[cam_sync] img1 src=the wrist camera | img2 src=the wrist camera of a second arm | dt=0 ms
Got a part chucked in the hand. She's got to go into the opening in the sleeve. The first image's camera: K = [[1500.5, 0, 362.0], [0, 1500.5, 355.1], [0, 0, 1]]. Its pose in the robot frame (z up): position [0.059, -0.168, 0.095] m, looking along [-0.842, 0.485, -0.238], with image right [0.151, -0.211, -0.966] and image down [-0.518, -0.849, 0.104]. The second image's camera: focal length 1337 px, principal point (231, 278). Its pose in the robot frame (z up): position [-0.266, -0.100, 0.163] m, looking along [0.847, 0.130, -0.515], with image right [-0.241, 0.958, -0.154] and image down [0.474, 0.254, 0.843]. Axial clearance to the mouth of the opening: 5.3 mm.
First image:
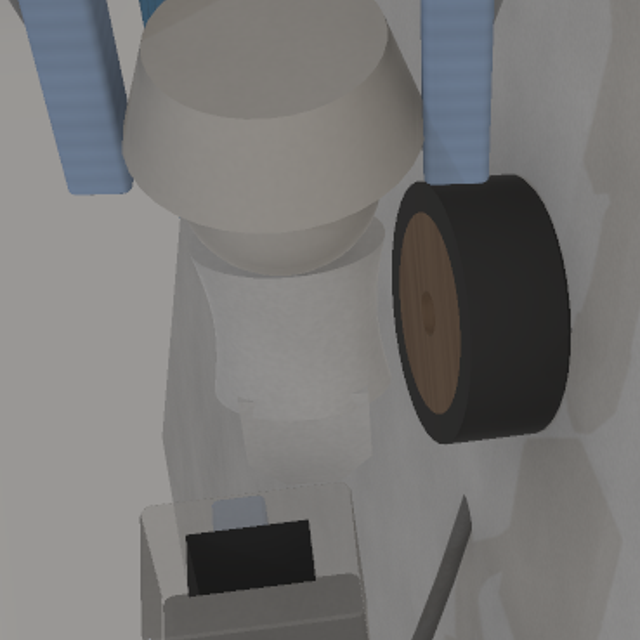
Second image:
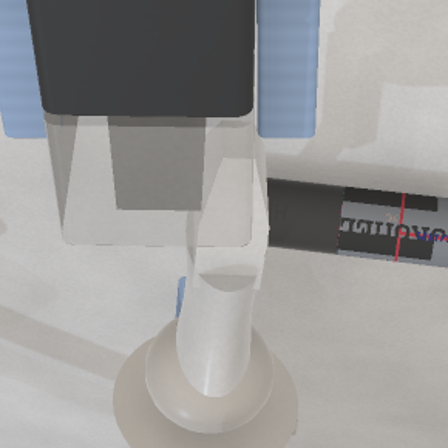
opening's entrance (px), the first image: (249, 557)
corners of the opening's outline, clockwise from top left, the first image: (185, 534), (308, 519), (315, 580), (188, 597)
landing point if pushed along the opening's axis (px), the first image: (316, 494)
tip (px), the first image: (313, 469)
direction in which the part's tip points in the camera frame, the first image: [0.04, 0.64, 0.77]
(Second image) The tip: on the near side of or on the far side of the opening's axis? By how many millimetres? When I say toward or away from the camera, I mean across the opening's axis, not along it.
9.3 mm to the far side
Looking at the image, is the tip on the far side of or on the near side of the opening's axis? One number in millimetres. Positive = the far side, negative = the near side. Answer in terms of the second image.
9.3
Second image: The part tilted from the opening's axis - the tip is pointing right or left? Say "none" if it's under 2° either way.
right
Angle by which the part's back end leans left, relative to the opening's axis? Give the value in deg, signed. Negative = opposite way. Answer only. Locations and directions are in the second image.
5
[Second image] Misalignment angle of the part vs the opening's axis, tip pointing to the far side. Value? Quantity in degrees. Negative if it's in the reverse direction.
-1
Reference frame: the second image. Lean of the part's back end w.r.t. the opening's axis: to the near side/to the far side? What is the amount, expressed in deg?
1° to the far side
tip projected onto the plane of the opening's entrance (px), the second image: (238, 110)
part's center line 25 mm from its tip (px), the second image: (223, 259)
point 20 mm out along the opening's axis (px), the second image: (169, 264)
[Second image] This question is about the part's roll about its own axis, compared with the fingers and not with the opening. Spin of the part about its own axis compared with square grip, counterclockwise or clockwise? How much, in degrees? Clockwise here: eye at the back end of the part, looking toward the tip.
4° counterclockwise
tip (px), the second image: (238, 139)
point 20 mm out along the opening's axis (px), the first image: (231, 459)
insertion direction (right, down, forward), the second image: [0.00, -0.65, -0.76]
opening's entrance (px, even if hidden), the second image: (162, 161)
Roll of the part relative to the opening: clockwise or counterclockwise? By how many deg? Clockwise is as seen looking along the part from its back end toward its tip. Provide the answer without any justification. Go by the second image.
3° clockwise
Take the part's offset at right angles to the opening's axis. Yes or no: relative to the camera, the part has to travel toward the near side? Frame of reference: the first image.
Yes
